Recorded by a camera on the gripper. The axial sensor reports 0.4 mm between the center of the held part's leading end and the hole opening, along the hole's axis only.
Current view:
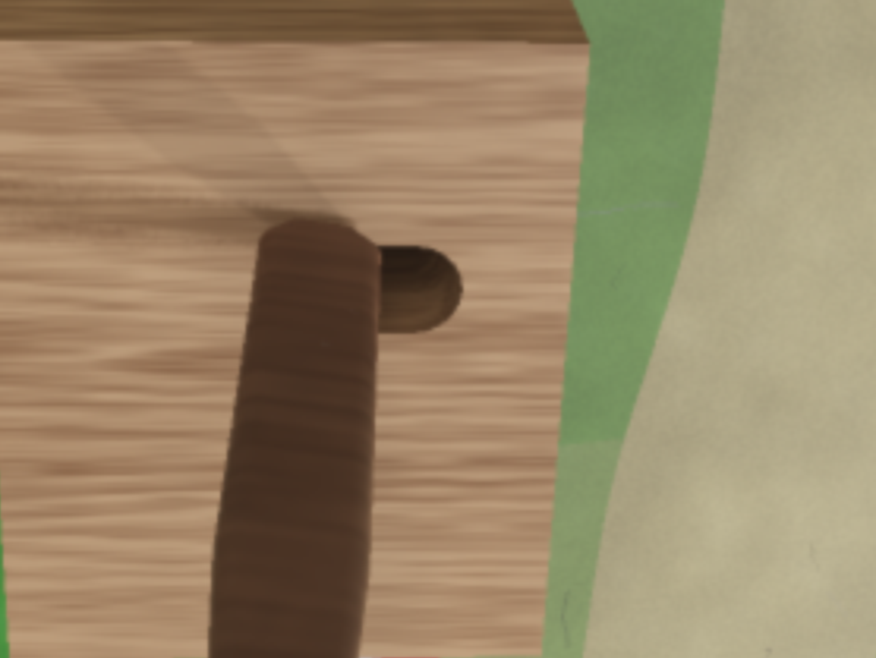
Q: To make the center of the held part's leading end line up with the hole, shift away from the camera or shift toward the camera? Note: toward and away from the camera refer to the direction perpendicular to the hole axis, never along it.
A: Away
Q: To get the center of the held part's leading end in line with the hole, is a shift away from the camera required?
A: Yes
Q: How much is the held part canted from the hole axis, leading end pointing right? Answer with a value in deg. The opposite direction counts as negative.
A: 4
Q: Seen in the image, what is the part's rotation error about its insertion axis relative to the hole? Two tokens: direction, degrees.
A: clockwise 7
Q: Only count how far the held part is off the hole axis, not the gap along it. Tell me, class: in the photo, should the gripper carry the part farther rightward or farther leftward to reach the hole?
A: It should carry it farther rightward.
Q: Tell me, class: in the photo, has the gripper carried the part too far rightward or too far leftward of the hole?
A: It has carried it too far leftward.
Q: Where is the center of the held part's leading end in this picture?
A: (321, 233)
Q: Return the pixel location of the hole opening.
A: (374, 290)
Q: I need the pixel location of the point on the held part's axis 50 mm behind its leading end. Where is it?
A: (295, 515)
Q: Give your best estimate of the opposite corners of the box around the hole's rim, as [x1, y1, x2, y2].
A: [286, 246, 461, 333]
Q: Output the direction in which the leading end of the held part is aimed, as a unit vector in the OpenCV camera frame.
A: [0.03, -0.45, 0.89]
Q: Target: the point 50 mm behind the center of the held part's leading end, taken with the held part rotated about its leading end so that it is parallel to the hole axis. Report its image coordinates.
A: (340, 505)
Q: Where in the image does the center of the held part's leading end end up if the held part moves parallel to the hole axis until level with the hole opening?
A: (321, 231)
